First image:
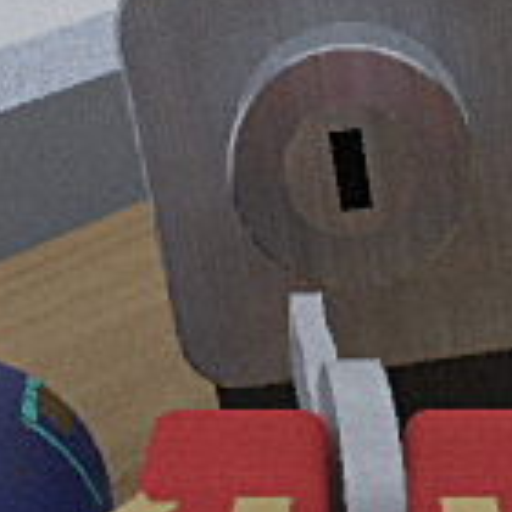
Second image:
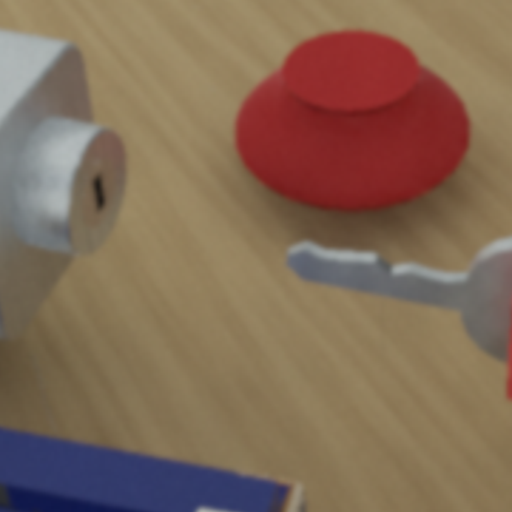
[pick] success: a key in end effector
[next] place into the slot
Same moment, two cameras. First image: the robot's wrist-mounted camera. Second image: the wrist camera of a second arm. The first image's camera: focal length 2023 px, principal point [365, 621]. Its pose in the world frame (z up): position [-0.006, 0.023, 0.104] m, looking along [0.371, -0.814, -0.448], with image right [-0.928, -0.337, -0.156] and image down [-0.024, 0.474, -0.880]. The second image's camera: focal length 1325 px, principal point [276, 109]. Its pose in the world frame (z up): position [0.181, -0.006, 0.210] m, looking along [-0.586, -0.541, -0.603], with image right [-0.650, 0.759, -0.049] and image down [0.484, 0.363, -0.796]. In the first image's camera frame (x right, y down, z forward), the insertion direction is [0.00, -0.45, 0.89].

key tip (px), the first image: [303, 316]
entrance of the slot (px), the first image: [351, 170]
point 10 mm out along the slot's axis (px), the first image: [350, 197]
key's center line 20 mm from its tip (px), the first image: [326, 418]
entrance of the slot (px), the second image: [99, 192]
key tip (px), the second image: [288, 256]
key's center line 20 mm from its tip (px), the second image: [403, 279]
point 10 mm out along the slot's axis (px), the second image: [149, 203]
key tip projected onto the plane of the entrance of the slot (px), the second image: [90, 212]
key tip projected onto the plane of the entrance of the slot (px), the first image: [312, 191]

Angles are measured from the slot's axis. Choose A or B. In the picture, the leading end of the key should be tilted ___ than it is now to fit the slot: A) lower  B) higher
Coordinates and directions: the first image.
A

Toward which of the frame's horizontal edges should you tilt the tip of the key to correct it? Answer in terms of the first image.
Toward the bottom edge

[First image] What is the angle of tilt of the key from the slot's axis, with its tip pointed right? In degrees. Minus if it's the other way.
-6

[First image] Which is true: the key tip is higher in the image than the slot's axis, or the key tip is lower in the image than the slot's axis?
lower

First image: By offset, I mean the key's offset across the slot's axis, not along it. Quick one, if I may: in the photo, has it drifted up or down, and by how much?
Down, 2.0 mm

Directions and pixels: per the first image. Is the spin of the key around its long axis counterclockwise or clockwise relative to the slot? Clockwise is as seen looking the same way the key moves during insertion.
clockwise

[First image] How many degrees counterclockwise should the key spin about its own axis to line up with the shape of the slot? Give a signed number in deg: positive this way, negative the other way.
9
